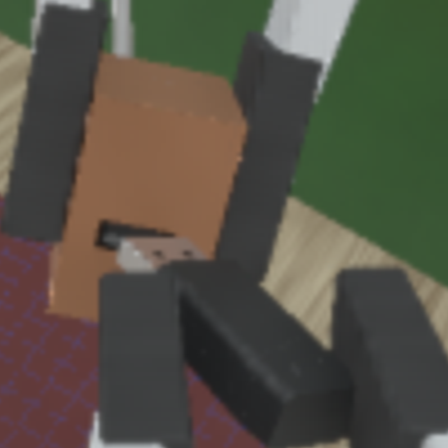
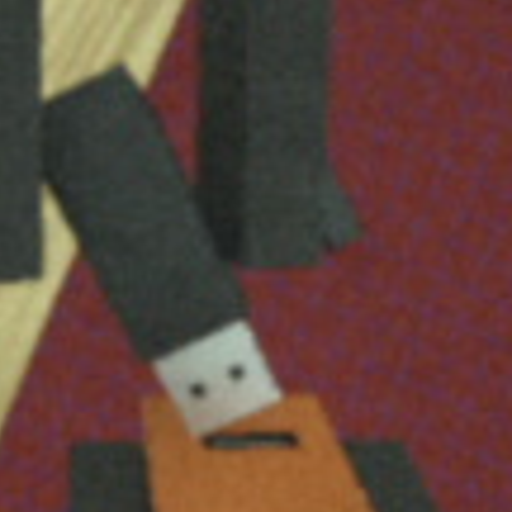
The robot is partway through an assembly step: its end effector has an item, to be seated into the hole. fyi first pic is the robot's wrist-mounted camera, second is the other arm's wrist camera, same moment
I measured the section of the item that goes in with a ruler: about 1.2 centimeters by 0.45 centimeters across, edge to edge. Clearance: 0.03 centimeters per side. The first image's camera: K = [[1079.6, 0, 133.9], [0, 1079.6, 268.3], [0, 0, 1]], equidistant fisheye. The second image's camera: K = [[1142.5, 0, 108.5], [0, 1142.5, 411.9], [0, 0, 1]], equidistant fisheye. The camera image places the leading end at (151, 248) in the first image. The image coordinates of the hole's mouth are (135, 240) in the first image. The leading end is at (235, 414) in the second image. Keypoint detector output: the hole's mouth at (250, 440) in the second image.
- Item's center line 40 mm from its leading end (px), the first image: (295, 397)
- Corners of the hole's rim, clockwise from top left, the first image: (99, 218), (176, 233), (169, 261), (93, 247)
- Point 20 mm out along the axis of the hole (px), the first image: (140, 296)
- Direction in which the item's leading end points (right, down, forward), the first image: [-0.46, -0.50, 0.73]
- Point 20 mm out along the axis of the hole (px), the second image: (258, 290)
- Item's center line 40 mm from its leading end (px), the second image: (89, 126)
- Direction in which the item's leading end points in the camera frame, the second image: [0.45, 0.84, 0.31]
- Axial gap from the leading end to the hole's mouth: 4 mm
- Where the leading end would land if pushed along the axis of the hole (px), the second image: (233, 443)
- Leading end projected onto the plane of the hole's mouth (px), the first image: (150, 237)
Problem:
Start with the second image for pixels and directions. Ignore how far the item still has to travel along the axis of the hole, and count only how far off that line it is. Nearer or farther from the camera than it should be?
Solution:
nearer
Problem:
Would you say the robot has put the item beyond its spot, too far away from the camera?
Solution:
No
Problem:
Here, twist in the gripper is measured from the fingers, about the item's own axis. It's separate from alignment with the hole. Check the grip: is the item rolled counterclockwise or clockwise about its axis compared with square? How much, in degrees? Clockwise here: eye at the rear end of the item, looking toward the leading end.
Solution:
Clockwise, 17 deg
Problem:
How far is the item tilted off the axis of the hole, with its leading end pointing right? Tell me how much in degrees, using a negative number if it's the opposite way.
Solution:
+27
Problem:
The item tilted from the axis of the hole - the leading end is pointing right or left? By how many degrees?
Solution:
Right, 27 deg
